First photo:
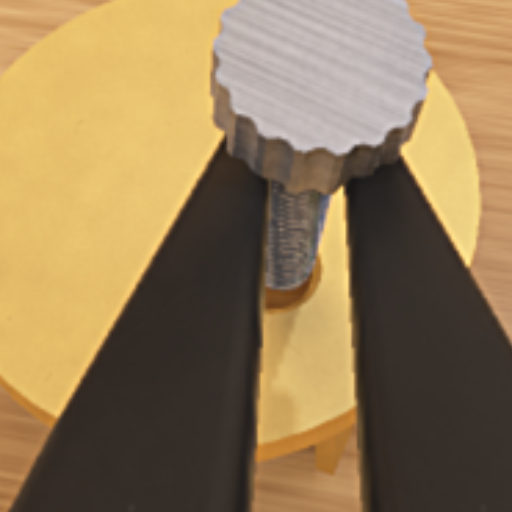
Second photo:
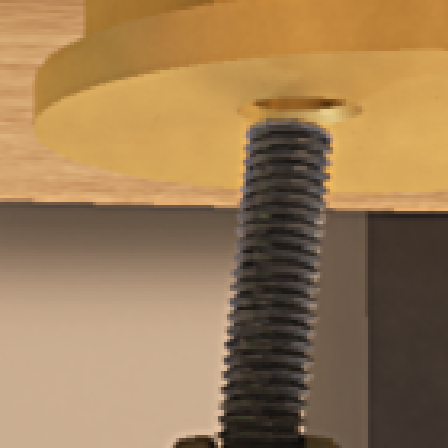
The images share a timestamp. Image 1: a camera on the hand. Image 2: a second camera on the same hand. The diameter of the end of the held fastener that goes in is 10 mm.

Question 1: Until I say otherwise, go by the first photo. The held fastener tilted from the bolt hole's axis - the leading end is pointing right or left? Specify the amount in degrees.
Left, 5 degrees
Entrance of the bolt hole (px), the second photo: (299, 111)
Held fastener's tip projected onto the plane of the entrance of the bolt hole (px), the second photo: (290, 112)
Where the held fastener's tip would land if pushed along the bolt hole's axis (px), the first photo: (281, 265)
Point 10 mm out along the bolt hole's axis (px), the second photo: (299, 199)
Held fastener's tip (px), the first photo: (281, 258)
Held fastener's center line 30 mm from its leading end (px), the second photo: (264, 397)
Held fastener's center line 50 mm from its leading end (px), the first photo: (316, 85)
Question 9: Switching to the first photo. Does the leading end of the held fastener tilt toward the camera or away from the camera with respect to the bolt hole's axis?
Away
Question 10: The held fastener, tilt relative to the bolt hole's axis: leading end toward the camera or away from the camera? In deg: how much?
Away, 7 degrees
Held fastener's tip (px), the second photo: (290, 132)
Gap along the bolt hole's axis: 2.2 mm
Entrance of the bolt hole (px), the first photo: (274, 268)
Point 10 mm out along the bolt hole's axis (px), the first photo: (272, 233)
